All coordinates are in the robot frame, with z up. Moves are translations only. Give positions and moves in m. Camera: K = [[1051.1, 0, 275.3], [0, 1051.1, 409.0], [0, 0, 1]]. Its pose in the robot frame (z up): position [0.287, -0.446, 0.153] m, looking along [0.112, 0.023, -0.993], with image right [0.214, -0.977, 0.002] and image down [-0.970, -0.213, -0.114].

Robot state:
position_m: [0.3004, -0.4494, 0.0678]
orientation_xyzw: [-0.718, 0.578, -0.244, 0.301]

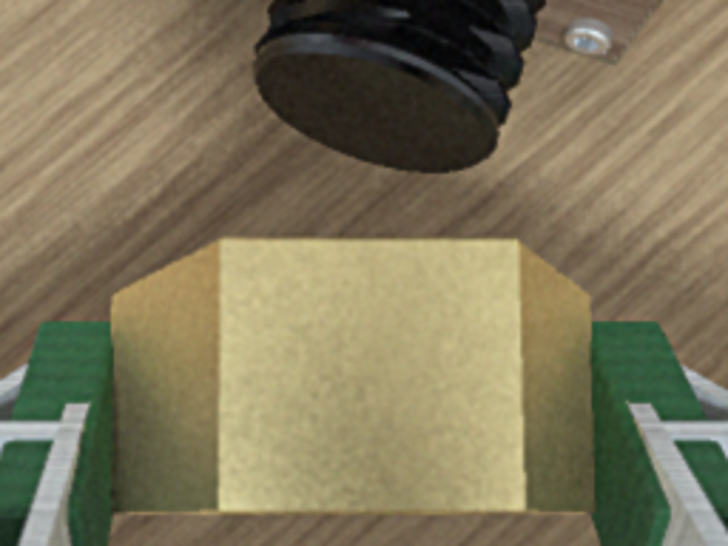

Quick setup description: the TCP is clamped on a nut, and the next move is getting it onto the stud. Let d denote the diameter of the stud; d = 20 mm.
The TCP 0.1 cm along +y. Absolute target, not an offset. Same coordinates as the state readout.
[0.3004, -0.4484, 0.0678]

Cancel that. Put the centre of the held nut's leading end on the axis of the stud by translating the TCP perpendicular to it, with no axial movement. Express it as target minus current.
[0.0003, 0.0027, 0.0041]
